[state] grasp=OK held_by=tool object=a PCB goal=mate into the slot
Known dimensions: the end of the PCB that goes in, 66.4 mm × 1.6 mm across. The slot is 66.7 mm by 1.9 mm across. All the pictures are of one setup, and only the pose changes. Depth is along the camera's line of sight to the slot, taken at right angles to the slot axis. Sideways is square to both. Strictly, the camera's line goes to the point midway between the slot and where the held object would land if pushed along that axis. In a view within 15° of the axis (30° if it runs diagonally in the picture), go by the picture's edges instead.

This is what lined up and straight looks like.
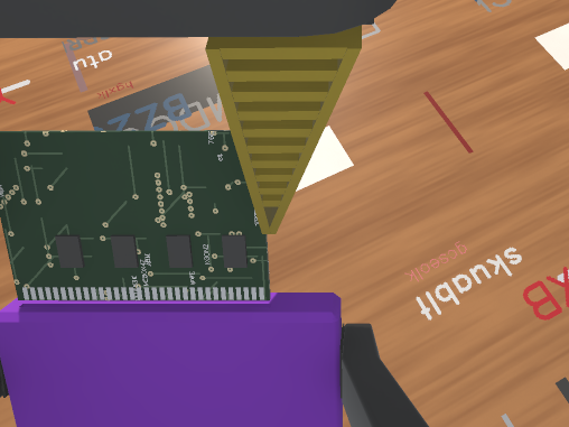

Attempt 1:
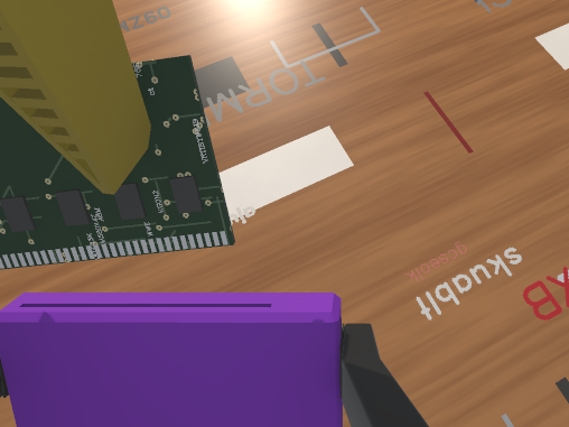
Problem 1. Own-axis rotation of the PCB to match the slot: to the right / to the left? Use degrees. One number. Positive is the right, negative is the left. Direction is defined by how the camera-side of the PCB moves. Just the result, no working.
2

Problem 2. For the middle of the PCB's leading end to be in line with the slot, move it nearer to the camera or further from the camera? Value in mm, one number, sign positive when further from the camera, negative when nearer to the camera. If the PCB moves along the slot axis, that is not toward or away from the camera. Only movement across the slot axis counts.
1

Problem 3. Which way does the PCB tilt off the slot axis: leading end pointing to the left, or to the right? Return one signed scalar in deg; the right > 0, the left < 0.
8

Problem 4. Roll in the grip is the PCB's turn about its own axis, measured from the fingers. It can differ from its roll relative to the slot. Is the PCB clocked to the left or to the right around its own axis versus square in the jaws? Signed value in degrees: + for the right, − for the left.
21

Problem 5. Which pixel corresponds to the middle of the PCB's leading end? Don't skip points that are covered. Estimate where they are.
[105, 257]

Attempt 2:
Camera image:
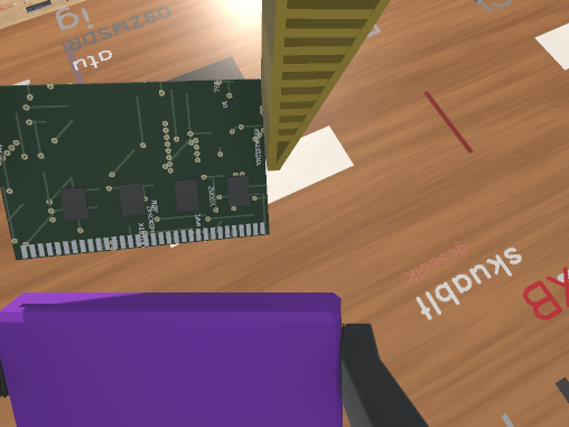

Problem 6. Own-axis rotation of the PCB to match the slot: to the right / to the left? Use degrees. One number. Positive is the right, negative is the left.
-16

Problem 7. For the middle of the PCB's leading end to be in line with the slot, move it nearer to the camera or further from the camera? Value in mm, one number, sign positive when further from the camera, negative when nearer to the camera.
-12

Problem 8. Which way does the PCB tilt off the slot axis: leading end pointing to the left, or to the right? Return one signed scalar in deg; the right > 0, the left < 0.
0

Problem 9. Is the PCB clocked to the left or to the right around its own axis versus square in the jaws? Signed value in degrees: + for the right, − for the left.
0

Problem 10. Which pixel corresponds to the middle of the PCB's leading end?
[150, 245]
